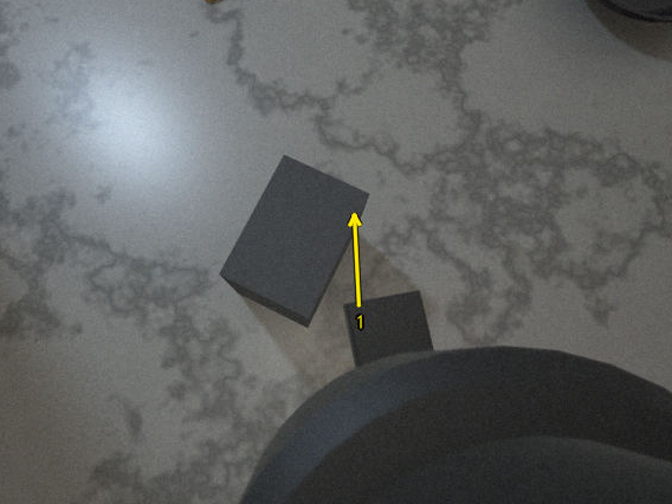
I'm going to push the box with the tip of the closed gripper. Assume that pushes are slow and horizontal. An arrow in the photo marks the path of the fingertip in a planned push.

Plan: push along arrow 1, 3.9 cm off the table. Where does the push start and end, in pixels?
From [358, 305] to [354, 215]

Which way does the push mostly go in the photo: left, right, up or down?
up

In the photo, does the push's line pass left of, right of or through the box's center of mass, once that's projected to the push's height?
Right of it

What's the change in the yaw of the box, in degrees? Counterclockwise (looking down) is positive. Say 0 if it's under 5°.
15
